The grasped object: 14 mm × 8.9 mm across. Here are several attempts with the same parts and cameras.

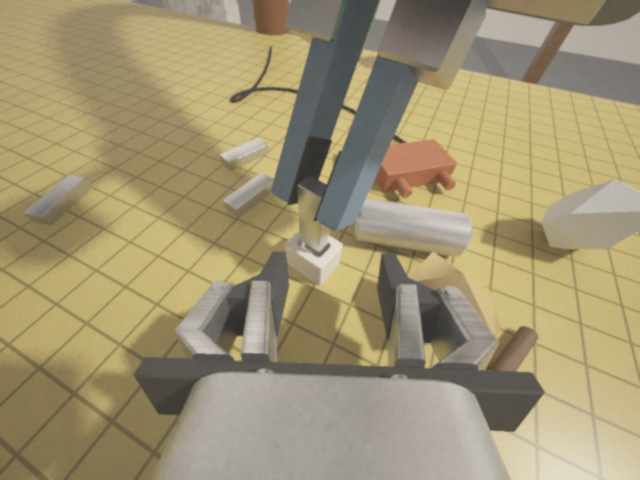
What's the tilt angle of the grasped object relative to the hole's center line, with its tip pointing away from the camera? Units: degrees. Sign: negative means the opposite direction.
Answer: 0
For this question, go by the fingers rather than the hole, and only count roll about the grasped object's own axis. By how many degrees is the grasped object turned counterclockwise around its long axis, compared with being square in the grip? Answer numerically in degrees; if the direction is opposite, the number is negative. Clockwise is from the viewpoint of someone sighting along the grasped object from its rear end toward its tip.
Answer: 0
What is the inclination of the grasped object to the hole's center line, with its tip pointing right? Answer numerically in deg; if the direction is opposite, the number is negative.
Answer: 0
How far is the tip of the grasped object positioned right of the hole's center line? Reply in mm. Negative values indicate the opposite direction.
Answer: 0
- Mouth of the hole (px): (313, 243)
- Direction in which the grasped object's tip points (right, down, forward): [-0.04, 0.62, 0.79]

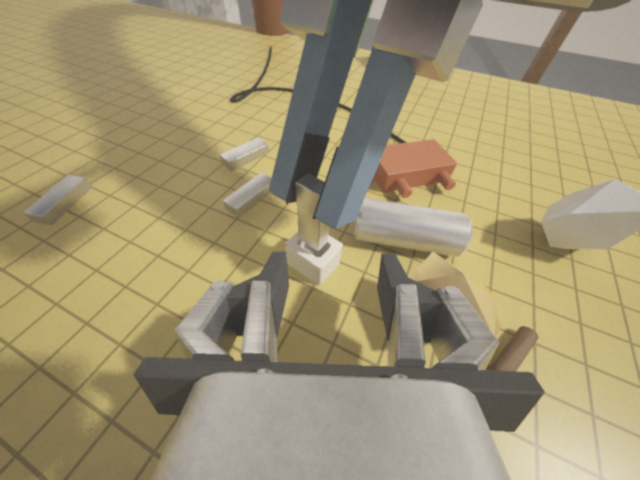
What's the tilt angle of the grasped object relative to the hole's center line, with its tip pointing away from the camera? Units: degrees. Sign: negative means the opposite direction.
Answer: 0
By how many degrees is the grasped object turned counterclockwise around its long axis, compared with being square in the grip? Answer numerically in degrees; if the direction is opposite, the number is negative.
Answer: 0
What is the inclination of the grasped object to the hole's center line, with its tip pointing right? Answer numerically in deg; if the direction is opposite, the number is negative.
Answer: 0
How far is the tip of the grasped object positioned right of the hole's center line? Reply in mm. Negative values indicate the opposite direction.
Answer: 0
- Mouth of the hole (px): (313, 243)
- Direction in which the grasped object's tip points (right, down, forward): [-0.03, 0.62, 0.79]

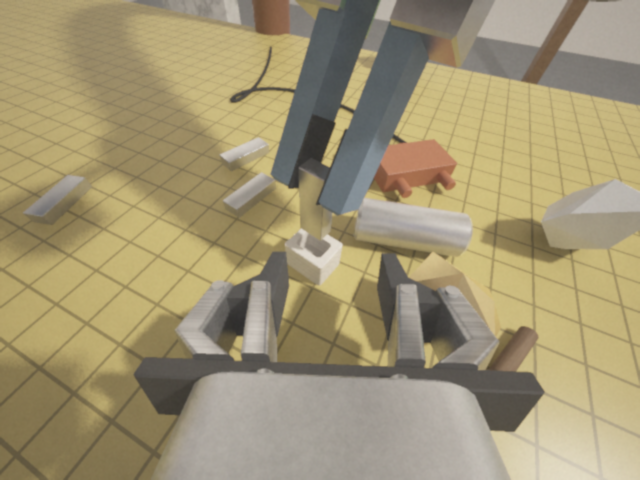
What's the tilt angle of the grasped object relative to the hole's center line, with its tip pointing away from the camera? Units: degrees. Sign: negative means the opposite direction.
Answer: 0
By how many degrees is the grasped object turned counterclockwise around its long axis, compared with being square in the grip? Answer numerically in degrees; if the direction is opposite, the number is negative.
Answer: 0
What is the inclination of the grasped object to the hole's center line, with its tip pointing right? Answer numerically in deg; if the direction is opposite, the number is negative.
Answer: 0
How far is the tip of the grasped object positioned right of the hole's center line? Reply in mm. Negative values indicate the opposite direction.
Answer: 1
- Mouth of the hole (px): (313, 243)
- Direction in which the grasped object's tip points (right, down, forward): [-0.04, 0.62, 0.79]

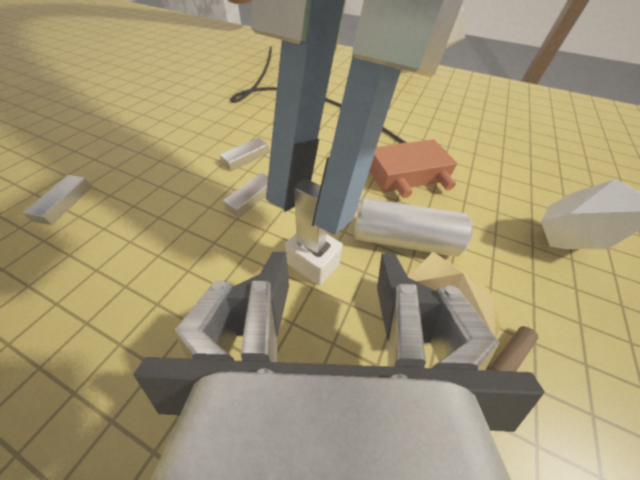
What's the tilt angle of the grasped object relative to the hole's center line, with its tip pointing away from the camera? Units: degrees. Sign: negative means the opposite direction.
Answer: 0
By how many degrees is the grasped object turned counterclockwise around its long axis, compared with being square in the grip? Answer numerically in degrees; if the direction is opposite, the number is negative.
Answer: 0
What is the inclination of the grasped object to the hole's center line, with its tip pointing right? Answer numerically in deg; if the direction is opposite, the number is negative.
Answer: 0
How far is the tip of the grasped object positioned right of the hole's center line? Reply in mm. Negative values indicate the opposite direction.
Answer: -2
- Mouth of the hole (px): (313, 243)
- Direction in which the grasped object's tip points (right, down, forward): [-0.04, 0.62, 0.79]

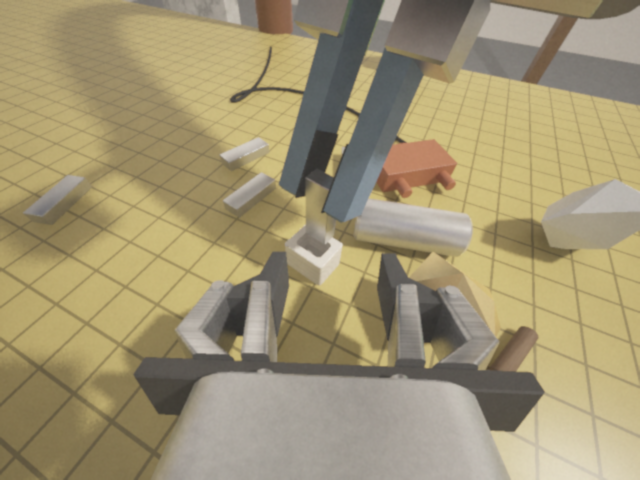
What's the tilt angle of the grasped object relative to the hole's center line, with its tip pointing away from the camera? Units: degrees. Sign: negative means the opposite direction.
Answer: 0
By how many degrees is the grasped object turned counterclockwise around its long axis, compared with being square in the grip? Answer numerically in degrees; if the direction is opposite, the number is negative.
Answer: 0
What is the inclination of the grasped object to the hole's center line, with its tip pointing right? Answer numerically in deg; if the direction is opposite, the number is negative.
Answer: 0
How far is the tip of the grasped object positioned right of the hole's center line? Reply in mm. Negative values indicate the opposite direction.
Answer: 3
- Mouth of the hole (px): (313, 243)
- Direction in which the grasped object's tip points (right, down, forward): [-0.04, 0.62, 0.79]

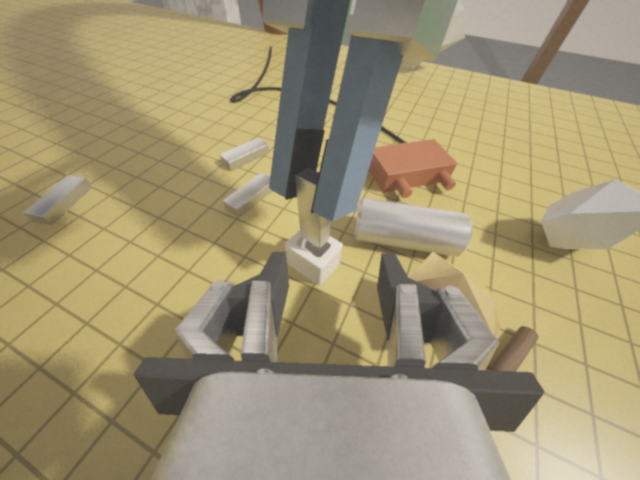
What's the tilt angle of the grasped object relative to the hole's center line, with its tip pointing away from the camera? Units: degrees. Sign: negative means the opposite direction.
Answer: -5
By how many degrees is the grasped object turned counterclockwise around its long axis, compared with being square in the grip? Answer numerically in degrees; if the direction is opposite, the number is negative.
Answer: 0
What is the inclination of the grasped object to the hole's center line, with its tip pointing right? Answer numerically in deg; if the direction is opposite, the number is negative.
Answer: 3
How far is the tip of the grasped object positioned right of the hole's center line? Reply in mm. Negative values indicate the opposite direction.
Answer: 1
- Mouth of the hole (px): (313, 243)
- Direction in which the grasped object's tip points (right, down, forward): [0.01, 0.68, 0.73]

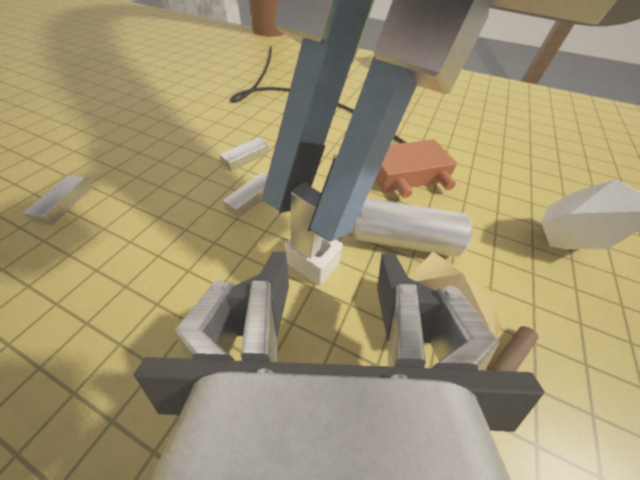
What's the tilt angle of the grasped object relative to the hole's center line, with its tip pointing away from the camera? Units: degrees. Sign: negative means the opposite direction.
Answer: 2
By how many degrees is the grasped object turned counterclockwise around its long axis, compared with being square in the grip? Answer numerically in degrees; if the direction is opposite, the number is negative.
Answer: 0
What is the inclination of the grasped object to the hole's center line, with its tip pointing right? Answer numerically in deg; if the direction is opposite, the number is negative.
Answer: -3
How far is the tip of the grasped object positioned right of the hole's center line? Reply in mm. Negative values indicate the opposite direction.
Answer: -5
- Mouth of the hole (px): (313, 243)
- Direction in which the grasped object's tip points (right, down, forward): [-0.09, 0.58, 0.81]

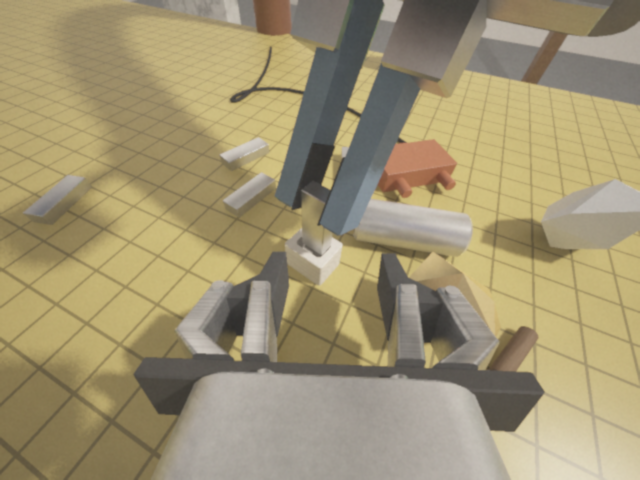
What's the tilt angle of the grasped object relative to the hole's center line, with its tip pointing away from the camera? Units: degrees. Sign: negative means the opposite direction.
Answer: 0
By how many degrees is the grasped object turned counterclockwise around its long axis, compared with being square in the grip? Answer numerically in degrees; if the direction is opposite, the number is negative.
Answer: 0
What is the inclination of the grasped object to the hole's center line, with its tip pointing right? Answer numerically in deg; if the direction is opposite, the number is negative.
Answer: 0
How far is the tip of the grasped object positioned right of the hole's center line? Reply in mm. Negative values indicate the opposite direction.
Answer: 2
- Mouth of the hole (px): (313, 243)
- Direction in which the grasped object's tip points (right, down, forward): [-0.04, 0.61, 0.79]
